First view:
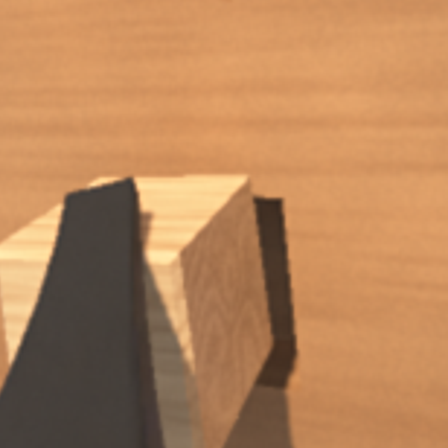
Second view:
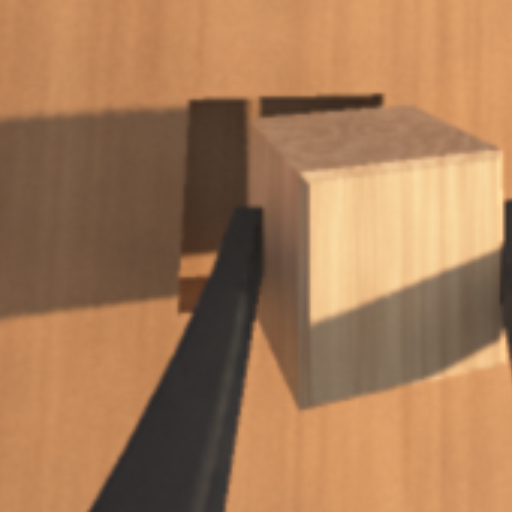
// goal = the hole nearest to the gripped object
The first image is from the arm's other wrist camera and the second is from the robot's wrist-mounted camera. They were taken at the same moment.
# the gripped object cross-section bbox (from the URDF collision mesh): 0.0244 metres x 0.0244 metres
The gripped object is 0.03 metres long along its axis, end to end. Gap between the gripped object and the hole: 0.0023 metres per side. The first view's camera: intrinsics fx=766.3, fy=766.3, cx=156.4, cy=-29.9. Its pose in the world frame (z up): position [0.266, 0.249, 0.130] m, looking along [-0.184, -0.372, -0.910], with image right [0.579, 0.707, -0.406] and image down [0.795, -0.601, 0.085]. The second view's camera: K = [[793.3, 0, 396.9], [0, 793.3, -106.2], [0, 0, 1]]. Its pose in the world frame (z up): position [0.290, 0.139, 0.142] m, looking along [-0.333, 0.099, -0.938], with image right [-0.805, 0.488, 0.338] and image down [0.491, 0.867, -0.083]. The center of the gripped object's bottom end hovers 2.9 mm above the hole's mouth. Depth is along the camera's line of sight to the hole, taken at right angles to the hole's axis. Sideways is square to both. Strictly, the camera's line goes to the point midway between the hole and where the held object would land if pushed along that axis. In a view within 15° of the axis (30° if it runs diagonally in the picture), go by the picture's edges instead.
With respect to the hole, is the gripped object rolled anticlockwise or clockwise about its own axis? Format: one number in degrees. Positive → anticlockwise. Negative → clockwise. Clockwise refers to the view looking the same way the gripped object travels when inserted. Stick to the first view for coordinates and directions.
+3

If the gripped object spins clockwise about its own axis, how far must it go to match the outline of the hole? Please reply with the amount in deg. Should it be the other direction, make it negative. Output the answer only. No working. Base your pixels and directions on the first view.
+3

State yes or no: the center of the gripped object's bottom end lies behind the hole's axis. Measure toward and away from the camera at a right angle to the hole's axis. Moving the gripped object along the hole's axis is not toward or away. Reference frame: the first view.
no

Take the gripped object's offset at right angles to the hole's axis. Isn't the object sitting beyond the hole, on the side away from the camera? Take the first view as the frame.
No

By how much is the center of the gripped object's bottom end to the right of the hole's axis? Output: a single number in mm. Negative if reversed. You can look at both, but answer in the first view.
-5
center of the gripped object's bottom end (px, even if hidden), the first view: (184, 255)
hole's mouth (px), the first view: (199, 286)
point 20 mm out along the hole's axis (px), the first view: (144, 356)
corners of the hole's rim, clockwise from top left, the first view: (106, 189), (282, 198), (301, 392), (125, 364)
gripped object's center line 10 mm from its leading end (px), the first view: (158, 284)
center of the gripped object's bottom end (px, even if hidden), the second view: (331, 195)
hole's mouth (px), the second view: (286, 198)
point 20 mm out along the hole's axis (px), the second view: (320, 243)
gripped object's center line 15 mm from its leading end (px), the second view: (365, 230)
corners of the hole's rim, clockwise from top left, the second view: (188, 99), (383, 93), (377, 291), (177, 314)
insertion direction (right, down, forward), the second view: [-0.34, 0.08, 0.94]
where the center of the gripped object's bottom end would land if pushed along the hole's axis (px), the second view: (326, 190)
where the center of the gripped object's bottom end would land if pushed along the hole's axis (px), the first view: (191, 247)

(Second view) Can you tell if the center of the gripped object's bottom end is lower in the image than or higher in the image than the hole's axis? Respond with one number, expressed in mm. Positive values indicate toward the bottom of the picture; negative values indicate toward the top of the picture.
0
